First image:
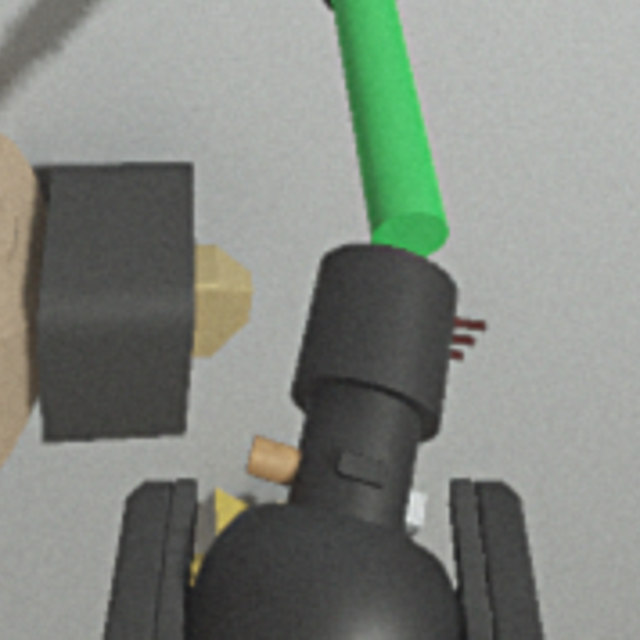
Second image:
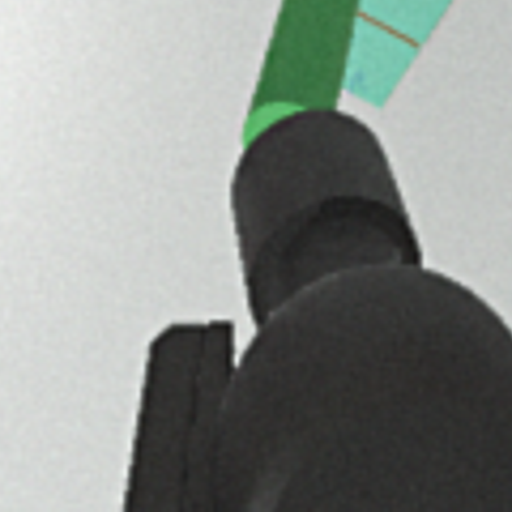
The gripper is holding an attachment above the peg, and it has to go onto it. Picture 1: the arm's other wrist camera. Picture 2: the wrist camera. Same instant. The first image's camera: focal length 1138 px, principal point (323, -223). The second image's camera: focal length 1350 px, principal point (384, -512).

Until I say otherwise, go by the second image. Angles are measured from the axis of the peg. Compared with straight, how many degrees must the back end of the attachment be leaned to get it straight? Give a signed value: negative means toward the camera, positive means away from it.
+12°
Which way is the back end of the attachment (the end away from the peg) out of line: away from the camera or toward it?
Toward it
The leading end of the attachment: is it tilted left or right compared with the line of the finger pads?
left
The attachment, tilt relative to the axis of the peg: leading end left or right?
left
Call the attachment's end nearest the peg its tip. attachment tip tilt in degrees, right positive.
-17
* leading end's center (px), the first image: (388, 278)
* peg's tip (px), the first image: (410, 237)
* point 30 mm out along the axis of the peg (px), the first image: (465, 514)
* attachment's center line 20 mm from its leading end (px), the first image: (353, 470)
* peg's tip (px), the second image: (285, 141)
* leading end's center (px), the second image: (310, 183)
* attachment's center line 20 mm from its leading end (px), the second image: (348, 325)
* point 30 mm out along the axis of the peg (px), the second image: (218, 401)
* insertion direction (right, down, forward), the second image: [0.11, -0.24, 0.96]
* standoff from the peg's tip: 5.0 mm
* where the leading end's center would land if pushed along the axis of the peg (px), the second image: (318, 146)
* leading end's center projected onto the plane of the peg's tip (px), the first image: (381, 238)
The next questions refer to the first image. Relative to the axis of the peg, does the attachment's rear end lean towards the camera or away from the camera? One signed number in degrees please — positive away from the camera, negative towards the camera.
+5
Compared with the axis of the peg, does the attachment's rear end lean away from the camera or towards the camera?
away
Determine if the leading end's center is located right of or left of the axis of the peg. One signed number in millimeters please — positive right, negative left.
-3.3
